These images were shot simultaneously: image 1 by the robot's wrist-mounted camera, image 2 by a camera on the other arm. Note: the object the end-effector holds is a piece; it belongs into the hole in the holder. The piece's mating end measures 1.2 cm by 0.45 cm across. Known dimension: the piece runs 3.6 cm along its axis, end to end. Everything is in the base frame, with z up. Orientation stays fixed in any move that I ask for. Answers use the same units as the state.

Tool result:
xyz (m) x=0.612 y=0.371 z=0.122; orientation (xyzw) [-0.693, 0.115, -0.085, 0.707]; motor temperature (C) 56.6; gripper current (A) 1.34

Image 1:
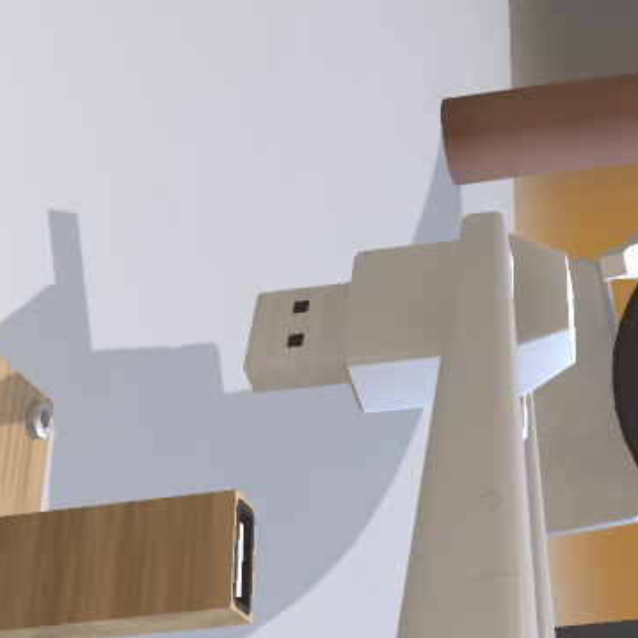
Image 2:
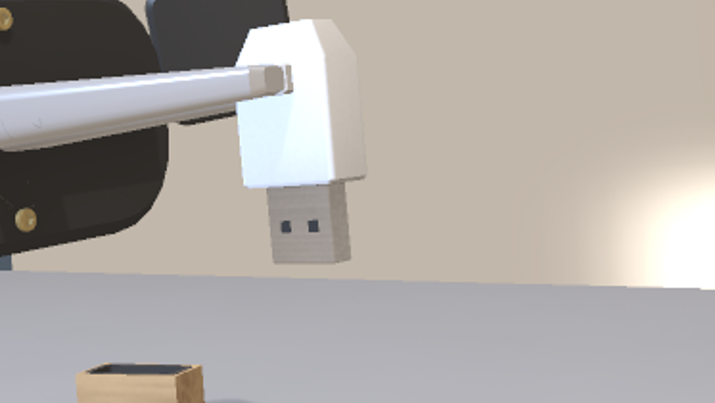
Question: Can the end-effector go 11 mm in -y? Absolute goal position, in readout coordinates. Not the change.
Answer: x=0.612 y=0.360 z=0.122
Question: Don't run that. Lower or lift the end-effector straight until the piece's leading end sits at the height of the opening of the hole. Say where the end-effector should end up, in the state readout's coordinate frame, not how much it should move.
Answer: x=0.612 y=0.371 z=0.111
